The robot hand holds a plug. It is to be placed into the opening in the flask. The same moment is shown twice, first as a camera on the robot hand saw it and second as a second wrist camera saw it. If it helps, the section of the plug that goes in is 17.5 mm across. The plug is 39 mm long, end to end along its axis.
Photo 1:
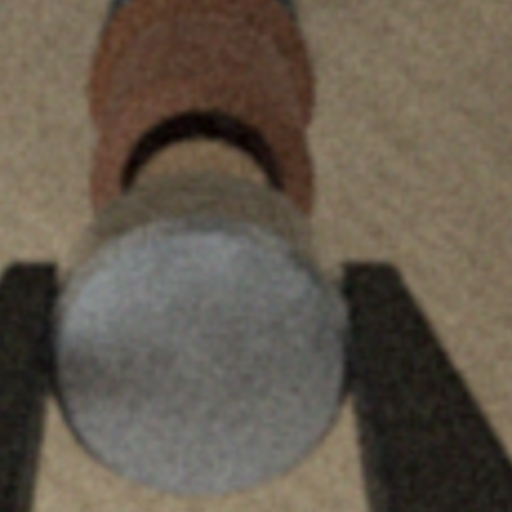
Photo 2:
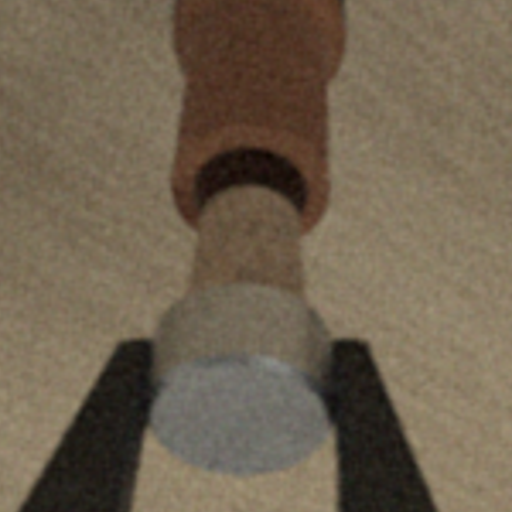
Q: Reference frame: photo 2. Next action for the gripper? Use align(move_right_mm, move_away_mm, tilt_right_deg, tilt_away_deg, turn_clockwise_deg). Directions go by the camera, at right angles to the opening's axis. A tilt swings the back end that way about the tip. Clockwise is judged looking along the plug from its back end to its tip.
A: align(-0.2, -0.1, 0, 0, 0)
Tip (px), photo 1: [200, 209]
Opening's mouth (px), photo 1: [202, 188]
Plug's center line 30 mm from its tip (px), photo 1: [200, 323]
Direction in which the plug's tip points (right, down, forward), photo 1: [0.00, -0.25, 0.97]
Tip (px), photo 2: [250, 225]
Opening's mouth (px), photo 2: [250, 193]
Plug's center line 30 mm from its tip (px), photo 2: [242, 373]
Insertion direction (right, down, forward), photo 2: [0.00, -0.73, 0.68]
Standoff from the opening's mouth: 7.3 mm
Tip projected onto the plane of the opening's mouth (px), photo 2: [251, 194]
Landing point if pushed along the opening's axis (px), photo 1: [200, 187]
